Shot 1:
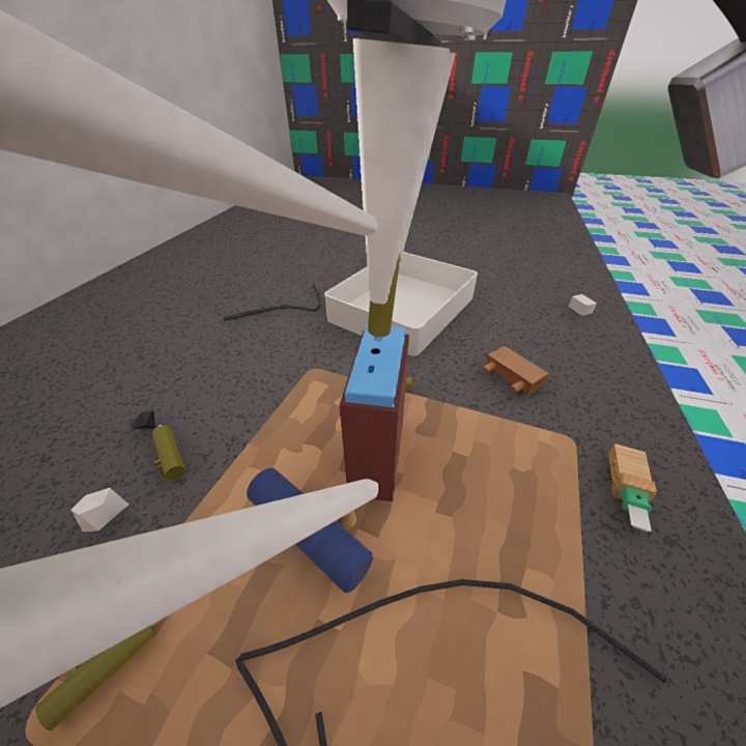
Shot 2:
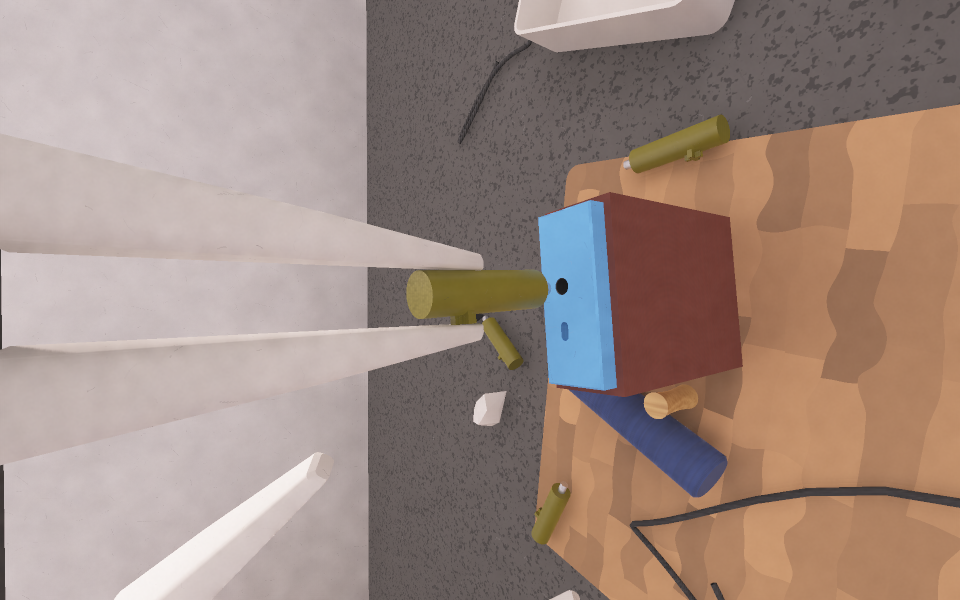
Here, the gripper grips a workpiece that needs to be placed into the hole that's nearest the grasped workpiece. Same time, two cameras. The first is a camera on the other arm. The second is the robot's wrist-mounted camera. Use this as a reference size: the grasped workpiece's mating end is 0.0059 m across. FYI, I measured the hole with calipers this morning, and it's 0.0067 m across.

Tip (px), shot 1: [378, 339]
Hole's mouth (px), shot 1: [375, 351]
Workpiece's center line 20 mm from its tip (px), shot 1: [380, 314]
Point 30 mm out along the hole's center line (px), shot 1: [375, 314]
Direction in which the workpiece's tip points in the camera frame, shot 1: [-0.07, 0.74, 0.67]
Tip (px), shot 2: [545, 288]
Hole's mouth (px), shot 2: [561, 286]
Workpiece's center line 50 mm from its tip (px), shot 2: [445, 293]
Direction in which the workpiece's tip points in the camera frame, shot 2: [0.76, -0.05, 0.65]
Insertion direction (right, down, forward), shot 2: [0.81, -0.02, 0.58]
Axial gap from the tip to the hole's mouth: 11.2 mm
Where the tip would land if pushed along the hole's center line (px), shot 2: [565, 288]
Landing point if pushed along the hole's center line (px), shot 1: [378, 352]

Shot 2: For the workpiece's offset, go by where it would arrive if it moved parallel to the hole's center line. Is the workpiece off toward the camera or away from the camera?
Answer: toward the camera

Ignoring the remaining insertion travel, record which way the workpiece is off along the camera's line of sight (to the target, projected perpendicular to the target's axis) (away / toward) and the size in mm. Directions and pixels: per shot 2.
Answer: Toward, 1.9 mm

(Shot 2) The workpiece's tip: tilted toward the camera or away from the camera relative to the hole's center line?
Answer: Away

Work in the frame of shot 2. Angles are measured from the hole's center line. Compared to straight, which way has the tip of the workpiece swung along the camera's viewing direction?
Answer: Away from the camera

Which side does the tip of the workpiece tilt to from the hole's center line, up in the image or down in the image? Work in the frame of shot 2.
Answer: Up
